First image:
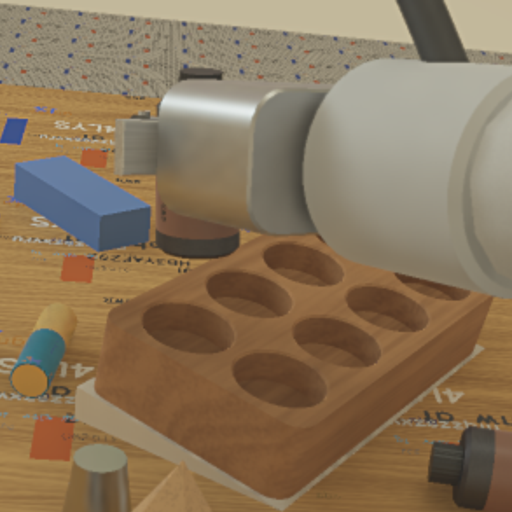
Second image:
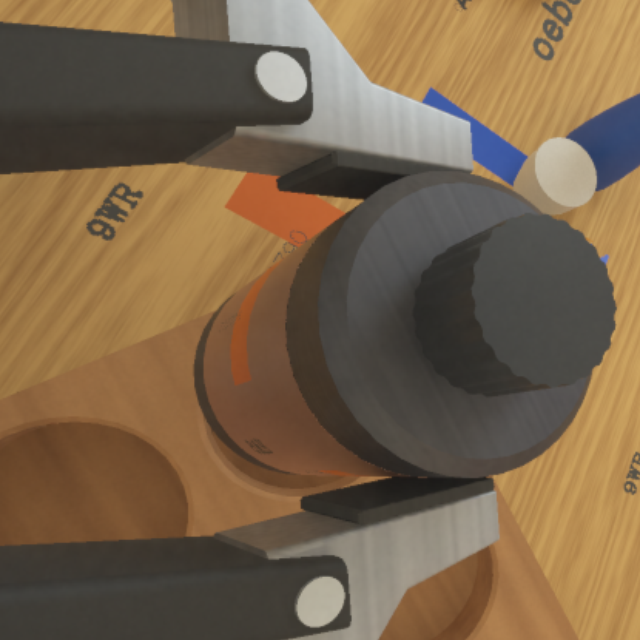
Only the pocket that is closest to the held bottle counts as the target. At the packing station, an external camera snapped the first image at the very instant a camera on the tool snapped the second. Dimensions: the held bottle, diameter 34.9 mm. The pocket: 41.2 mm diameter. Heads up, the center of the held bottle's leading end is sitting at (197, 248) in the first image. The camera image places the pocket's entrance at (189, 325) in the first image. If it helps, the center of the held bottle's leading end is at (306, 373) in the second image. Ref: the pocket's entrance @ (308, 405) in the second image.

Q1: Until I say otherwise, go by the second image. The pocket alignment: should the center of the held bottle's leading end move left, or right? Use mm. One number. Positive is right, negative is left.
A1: 3

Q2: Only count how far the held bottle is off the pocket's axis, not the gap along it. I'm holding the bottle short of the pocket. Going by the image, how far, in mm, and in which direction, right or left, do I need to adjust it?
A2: 3 mm, right

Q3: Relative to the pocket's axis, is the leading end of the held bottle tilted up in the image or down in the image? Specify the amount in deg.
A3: 5° down

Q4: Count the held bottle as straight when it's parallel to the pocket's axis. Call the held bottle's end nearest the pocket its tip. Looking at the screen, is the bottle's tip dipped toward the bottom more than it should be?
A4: Yes

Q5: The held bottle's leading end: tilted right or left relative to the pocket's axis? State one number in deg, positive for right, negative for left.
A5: -15

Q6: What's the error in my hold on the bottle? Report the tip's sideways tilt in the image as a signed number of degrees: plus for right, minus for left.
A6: -15°

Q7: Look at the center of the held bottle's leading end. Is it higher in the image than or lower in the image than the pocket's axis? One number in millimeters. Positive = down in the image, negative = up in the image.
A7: -6
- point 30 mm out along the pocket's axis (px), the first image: (203, 266)
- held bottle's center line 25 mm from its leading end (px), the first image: (198, 189)
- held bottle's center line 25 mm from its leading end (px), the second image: (362, 356)
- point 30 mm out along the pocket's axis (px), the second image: (317, 408)
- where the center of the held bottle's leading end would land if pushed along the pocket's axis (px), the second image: (296, 377)
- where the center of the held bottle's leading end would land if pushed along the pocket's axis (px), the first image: (178, 330)

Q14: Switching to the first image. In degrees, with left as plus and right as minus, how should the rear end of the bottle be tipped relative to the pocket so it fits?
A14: -12°

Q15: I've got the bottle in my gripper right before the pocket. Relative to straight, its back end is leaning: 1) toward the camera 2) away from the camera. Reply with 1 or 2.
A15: 2

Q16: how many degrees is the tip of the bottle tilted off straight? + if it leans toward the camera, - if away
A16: +10°
